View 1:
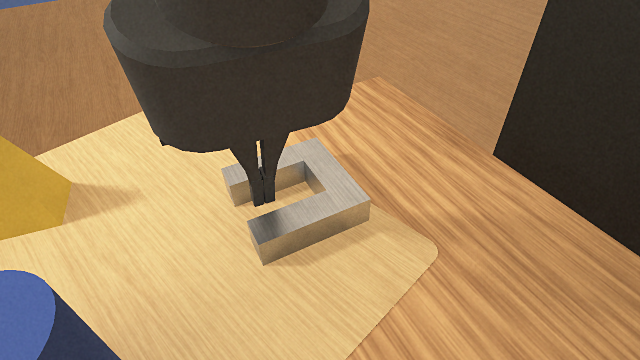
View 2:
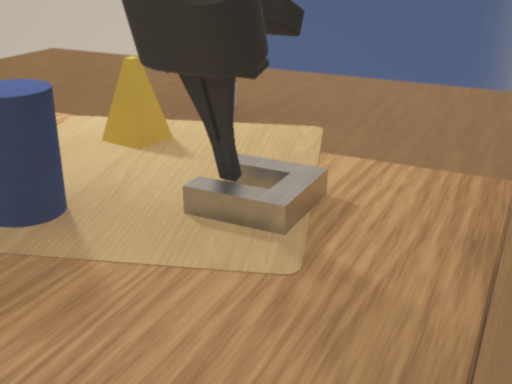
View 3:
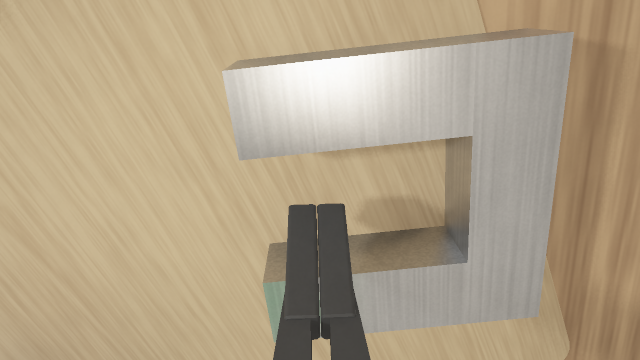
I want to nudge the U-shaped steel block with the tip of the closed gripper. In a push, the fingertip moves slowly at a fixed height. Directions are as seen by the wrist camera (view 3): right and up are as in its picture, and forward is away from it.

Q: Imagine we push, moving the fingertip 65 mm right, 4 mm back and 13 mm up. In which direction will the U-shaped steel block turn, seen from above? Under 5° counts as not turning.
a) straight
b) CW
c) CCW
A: a
